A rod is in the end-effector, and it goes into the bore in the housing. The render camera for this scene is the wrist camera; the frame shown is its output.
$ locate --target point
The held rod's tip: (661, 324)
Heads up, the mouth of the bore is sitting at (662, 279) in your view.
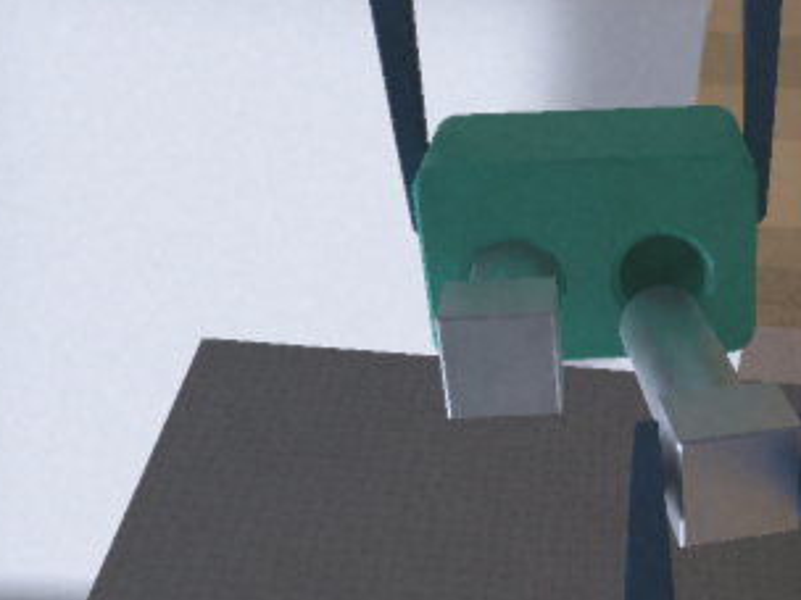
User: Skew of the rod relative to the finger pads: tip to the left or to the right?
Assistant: left
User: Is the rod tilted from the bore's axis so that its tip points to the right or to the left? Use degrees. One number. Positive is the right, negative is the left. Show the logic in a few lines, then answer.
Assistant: Tip at (661, 324)
50 mm back along its center line: (729, 463)
If it were straight, that would be at (677, 468)
The difference has a component of 51.6 px to the right
At about 6.58 px/mm, that's 51.6 / 6.58 = 7.8 mm
Its back end leans asin(7.8 / 50) = 9° that way, so its tip points to the left
Answer: -9
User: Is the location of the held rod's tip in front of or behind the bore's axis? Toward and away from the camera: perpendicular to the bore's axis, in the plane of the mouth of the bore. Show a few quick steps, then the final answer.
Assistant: Tip at (661, 324), bore at (662, 279)
Gap along the axis ≈ 1.4 mm
Pushed straight in, it lands at (660, 320)
Its miss has a component of 41.2 px away from the viewer
Scale that way ≈ 4.8 px/mm
Offset = 41.2 / 4.8 = 8.6 mm
Answer: behind
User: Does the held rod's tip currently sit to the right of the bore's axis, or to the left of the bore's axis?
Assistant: left
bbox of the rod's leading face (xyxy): [619, 285, 701, 361]
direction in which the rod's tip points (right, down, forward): [-0.22, -0.47, 0.85]
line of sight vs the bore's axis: 24°
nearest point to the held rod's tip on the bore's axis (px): (662, 282)
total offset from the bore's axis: 8.7 mm
